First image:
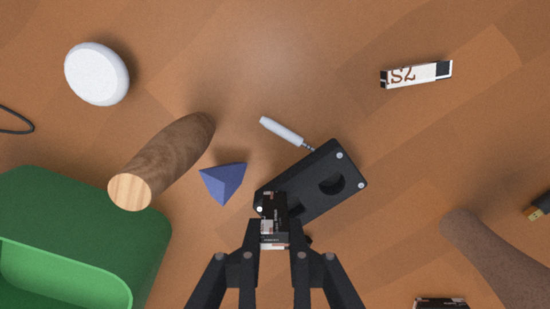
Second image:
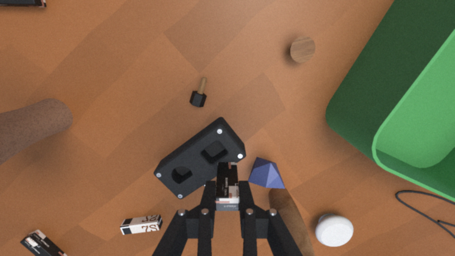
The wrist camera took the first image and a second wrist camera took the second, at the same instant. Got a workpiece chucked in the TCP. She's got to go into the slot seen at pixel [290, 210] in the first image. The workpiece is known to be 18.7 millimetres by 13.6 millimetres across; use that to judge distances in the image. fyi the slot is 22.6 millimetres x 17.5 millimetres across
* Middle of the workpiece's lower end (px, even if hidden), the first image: [274, 198]
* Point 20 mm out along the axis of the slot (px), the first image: [291, 224]
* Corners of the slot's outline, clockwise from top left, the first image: [273, 210], [294, 196], [306, 210], [285, 224]
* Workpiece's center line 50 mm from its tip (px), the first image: [274, 237]
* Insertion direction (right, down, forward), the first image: [0.00, -0.36, 0.93]
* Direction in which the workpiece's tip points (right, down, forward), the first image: [0.00, -0.36, 0.93]
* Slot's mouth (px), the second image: [214, 153]
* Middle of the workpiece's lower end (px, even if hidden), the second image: [227, 167]
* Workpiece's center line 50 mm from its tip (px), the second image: [227, 200]
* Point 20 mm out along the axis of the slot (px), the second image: [212, 163]
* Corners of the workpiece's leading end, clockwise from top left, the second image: [218, 162], [235, 162], [235, 172], [218, 172]
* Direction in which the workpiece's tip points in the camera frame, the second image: [0.00, -0.36, 0.93]
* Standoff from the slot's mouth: 3.5 mm
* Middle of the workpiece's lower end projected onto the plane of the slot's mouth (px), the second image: [227, 165]
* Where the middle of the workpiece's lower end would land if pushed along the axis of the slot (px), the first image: [274, 196]
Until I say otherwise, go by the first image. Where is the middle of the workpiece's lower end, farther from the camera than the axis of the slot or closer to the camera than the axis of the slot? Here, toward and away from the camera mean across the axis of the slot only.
Closer
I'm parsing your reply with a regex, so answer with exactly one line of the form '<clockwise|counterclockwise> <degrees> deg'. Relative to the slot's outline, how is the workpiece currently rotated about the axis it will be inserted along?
clockwise 37 deg
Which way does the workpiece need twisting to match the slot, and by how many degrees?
Counterclockwise, 37°
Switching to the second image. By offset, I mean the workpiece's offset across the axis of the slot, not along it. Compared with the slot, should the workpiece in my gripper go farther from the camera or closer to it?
It should go closer to the camera.
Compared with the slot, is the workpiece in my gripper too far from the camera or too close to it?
It's too far from the camera.
